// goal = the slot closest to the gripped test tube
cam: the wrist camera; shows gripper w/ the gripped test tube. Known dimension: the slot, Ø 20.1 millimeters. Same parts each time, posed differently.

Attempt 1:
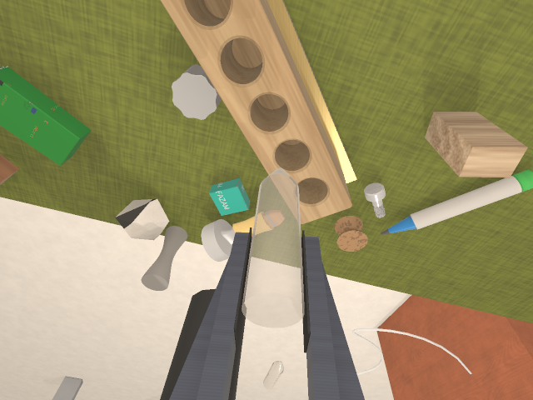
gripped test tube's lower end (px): (279, 171)
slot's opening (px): (292, 156)
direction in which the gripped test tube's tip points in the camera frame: [0.07, -0.61, 0.79]

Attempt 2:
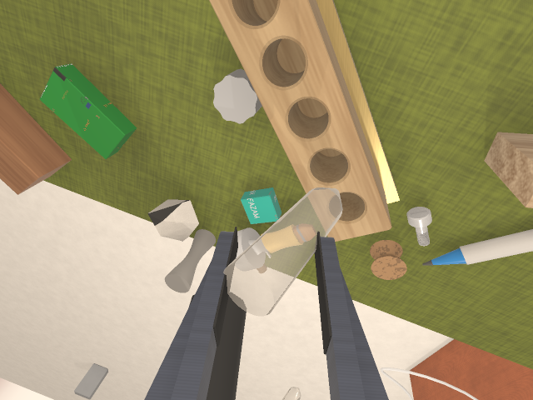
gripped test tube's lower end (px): (334, 192)
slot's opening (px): (328, 167)
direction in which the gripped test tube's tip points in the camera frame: [0.52, -0.40, 0.76]

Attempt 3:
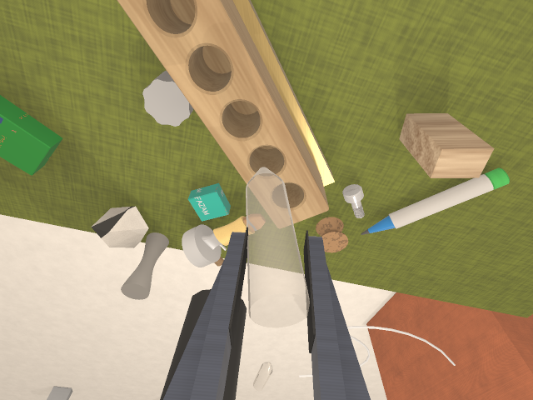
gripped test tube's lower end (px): (263, 170)
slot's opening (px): (266, 162)
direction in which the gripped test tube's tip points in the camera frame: [-0.07, -0.62, 0.78]

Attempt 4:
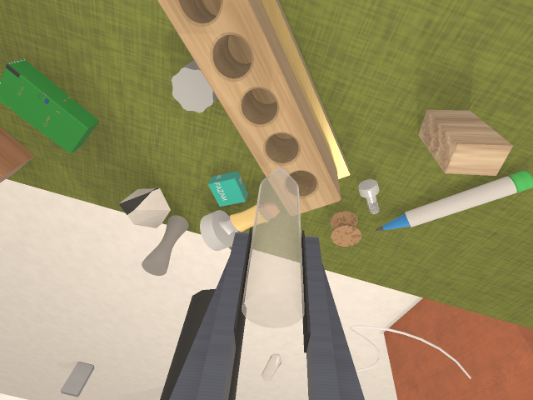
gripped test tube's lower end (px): (279, 171)
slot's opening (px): (281, 149)
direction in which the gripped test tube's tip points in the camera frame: [0.07, -0.61, 0.79]

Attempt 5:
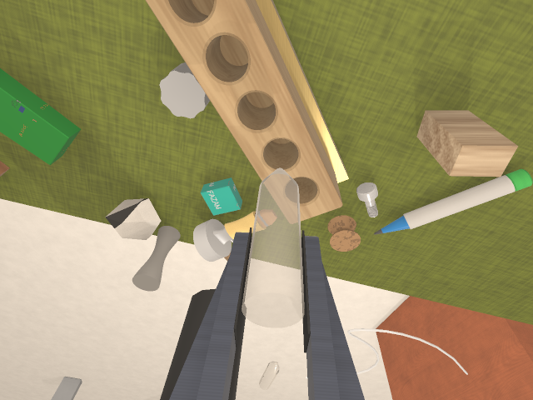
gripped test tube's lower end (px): (279, 171)
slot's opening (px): (280, 155)
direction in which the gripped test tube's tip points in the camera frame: [0.07, -0.61, 0.79]

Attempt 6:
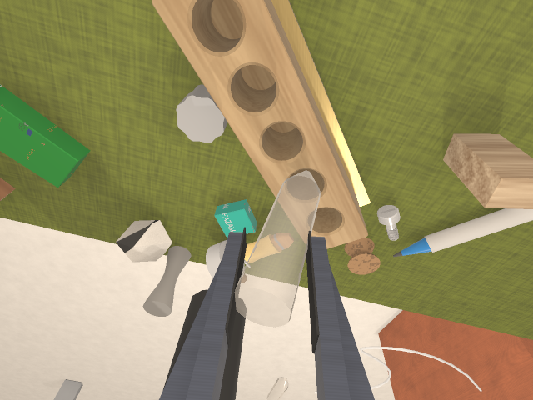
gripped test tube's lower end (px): (306, 174)
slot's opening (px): (305, 186)
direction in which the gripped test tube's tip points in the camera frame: [0.28, -0.58, 0.76]

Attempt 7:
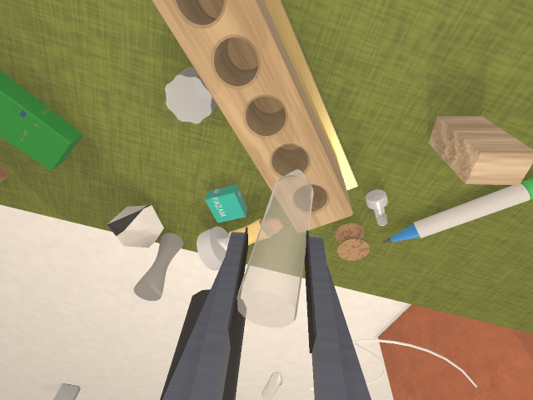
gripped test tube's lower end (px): (297, 173)
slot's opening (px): (289, 162)
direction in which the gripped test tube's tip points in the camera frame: [0.21, -0.59, 0.78]

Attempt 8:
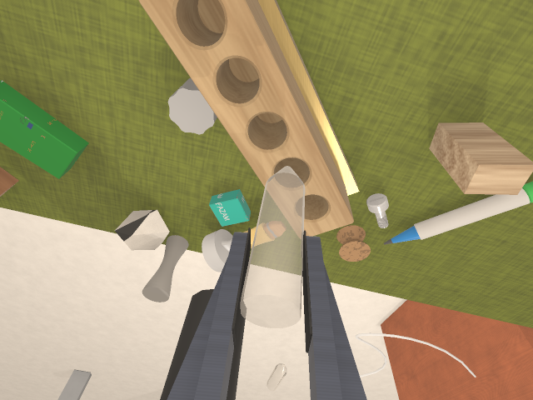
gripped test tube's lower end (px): (287, 169)
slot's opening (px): (291, 174)
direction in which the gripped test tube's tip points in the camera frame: [0.13, -0.63, 0.77]
